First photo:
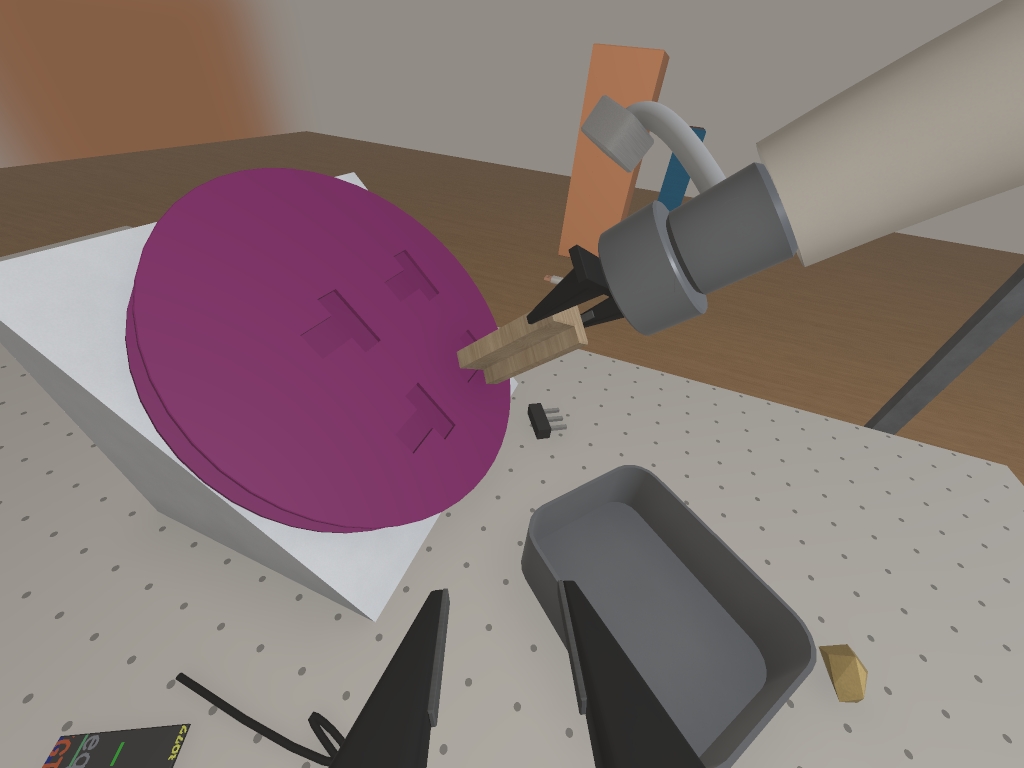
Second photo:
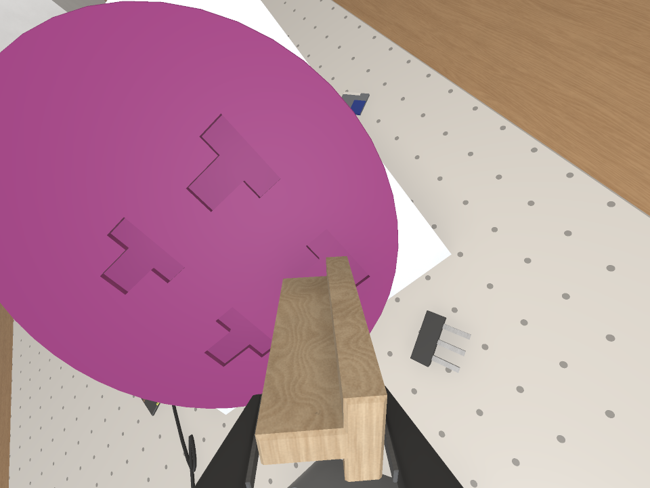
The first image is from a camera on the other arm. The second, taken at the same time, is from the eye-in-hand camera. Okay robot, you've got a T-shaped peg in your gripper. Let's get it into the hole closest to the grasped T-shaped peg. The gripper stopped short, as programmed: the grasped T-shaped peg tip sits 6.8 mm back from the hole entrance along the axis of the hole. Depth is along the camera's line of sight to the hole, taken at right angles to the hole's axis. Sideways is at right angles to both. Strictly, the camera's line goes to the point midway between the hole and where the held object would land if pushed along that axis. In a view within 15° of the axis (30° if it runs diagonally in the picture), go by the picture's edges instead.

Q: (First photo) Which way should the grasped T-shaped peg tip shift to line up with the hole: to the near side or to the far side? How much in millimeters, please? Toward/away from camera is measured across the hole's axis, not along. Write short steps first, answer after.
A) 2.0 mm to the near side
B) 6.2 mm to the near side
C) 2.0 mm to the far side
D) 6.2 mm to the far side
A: The first photo: leading end at [474, 362], hole at [472, 360]
The second photo: leading end at [315, 285], hole at [322, 274]
Let g be the gap along the axis, d the offset away from the first photo's camera, and s the offset downward in the first photo
s ≈ 1.9 mm
In the first photo it looks 1.0 mm out along the axis: 0.75 g + 0.66 d = 1.0
In the second photo it looks -5.0 mm across the axis (right is positive): 0.92 d + 0.38 s = -5.0
Solving: g = 6.8 mm, d = -6.2 mm
Final answer: D
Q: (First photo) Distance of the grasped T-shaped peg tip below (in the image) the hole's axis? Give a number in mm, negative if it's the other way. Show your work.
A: Leading end at [474, 362], hole at [472, 360]
Gap along the axis ≈ 6.8 mm
Pushed straight in, it lands at [469, 364]
Its miss has a component of 2.2 px toward the bottom of the picture
Scale that way ≈ 1.15 px/mm
Offset = 2.2 / 1.15 = 1.9 mm
Final answer: 1.9
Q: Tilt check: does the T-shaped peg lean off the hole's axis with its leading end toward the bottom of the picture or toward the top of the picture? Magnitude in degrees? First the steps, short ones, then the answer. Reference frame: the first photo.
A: Leading end at [474, 362]
50 mm back along its center line: [518, 340]
If it were straight, that would be at [517, 339]
The difference has a component of 1.3 px toward the bottom of the picture
At about 1.29 px/mm, that's 1.3 / 1.29 = 1.0 mm
Its tail end leans asin(1.0 / 50) = 1° that way, so its leading end points toward the top of the picture
Final answer: up, 1°
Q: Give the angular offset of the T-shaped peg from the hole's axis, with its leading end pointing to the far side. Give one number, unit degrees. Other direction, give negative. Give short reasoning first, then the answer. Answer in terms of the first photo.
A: If it were straight, the T-shaped peg would be seen about 49° from end-on
It's seen about 49° from end-on
Its tail end leans 49 - 49 = 0°
Final answer: 0
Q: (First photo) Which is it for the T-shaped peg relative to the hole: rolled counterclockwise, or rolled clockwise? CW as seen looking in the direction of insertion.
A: clockwise
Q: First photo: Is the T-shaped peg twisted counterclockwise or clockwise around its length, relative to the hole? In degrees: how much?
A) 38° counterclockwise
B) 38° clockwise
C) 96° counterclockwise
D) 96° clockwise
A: B
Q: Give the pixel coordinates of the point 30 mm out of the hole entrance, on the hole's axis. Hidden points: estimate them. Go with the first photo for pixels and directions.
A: [496, 347]
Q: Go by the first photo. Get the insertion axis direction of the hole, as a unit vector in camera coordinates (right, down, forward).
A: [-0.72, 0.32, 0.61]
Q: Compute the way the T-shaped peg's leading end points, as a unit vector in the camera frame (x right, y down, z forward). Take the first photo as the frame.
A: [-0.74, 0.31, 0.60]
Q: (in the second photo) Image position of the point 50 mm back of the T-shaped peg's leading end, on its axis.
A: [317, 341]
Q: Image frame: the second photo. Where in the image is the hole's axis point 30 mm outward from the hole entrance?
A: [324, 299]
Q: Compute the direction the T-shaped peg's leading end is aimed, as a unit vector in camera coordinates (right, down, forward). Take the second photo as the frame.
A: [-0.05, -0.39, 0.92]
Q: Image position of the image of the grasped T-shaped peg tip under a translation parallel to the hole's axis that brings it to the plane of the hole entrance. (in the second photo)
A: [315, 280]
